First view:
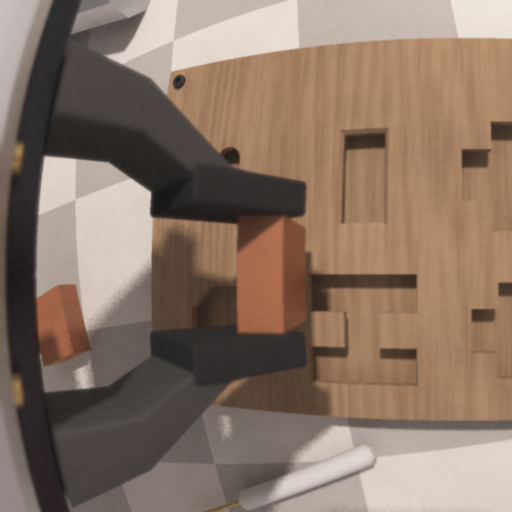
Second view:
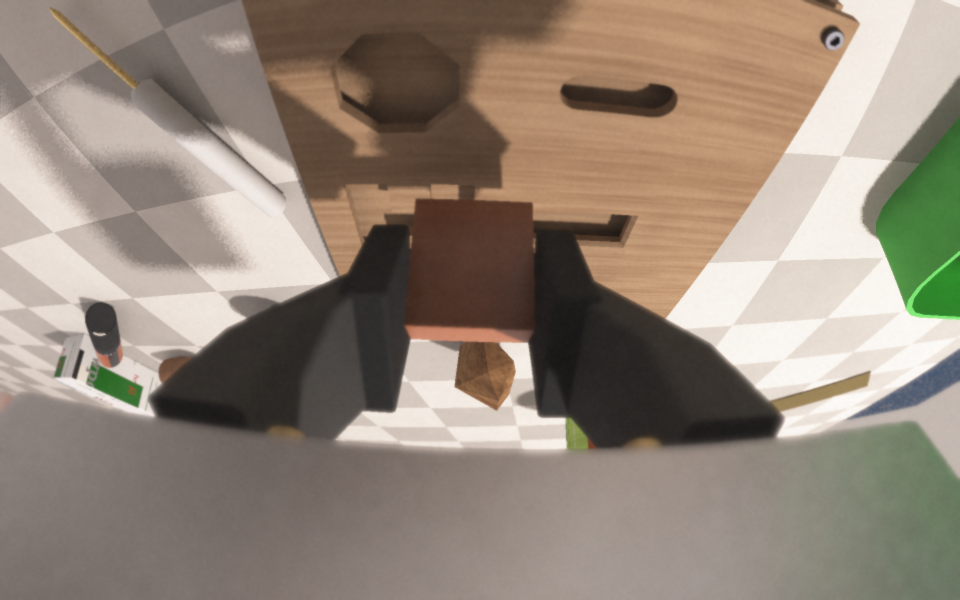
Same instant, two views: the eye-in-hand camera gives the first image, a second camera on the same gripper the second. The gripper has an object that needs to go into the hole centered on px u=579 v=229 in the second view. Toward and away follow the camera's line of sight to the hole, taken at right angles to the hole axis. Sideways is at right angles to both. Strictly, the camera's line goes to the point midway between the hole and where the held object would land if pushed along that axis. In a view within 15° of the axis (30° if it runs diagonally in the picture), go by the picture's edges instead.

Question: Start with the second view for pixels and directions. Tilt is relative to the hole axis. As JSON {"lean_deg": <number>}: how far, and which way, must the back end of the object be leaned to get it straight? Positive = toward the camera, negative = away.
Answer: {"lean_deg": 9.6}

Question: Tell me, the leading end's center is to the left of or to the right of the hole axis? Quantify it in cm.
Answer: 2.62 cm left

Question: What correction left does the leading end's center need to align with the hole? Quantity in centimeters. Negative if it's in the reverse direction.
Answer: -2.62

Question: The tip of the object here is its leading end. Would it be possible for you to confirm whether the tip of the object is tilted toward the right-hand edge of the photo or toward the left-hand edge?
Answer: It is tilted toward the right-hand edge.

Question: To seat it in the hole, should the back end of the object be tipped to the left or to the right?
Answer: right

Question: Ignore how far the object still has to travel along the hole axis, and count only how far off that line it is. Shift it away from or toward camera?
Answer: Away

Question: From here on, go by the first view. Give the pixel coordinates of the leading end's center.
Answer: (287, 274)

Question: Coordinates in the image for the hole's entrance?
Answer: (362, 176)

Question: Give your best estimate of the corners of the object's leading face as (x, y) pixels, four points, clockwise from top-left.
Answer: (269, 228), (305, 228), (305, 320), (269, 319)

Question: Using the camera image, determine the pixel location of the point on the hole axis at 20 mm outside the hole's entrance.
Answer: (346, 158)

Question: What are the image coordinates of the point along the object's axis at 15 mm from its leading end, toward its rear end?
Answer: (274, 274)

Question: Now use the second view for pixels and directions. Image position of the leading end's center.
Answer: (473, 211)

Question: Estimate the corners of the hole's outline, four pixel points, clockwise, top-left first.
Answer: (532, 212), (633, 218), (620, 245), (526, 241)

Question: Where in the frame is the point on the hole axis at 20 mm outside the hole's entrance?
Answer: (586, 292)

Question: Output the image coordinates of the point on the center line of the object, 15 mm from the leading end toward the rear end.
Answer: (471, 271)

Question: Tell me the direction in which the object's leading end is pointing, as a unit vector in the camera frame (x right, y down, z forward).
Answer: [0.03, -0.95, 0.32]

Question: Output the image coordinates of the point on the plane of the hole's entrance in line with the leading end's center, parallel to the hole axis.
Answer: (474, 177)

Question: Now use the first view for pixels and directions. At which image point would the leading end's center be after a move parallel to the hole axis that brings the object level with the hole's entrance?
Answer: (299, 274)
